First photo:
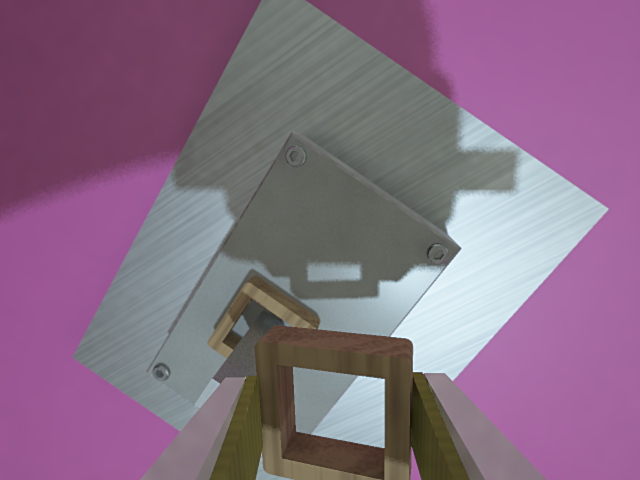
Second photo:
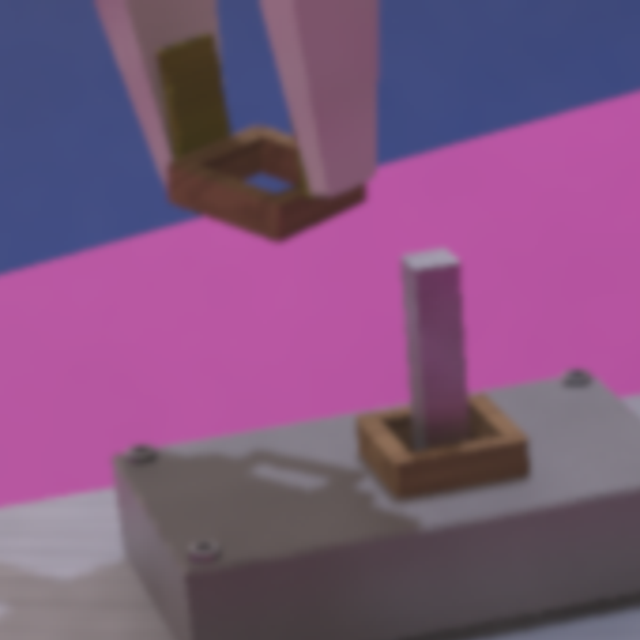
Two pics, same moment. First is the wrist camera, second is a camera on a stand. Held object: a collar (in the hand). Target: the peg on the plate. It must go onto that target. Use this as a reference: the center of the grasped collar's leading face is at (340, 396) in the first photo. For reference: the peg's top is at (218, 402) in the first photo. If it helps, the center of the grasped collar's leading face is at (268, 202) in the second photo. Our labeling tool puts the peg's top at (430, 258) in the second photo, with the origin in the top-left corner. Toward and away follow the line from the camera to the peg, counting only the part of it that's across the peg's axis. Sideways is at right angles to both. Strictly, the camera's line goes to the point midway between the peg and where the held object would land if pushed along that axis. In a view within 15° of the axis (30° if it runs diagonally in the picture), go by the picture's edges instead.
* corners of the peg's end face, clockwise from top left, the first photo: (212, 378), (243, 400), (225, 426), (194, 404)
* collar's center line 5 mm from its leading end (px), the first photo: (333, 412)
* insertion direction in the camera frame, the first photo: [0.14, -0.21, 0.97]
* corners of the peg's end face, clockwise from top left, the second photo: (400, 255), (445, 248), (460, 262), (414, 269)
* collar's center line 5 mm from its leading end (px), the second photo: (268, 177)
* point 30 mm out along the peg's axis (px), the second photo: (419, 102)
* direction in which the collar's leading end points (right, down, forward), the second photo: [-0.07, 0.79, 0.61]
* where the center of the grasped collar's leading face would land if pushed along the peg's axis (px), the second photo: (272, 251)
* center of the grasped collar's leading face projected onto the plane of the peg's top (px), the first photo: (344, 369)
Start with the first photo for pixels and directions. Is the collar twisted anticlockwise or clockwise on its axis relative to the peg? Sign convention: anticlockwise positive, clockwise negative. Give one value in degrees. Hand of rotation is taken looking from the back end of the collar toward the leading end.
36
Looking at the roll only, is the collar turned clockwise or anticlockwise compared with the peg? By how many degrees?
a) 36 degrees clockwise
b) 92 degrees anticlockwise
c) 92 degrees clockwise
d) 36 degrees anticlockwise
d
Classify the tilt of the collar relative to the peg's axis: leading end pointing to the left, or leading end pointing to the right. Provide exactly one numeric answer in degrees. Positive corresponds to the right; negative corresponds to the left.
9
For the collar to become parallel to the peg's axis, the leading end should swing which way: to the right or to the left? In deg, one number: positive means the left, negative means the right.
9
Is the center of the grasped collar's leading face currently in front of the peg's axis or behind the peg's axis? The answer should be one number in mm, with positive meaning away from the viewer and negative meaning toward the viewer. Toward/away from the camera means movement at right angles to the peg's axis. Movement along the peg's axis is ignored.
-21.9
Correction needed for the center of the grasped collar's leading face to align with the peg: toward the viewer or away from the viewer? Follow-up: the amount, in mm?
21.9 mm away
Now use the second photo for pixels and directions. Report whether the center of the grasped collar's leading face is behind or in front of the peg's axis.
behind
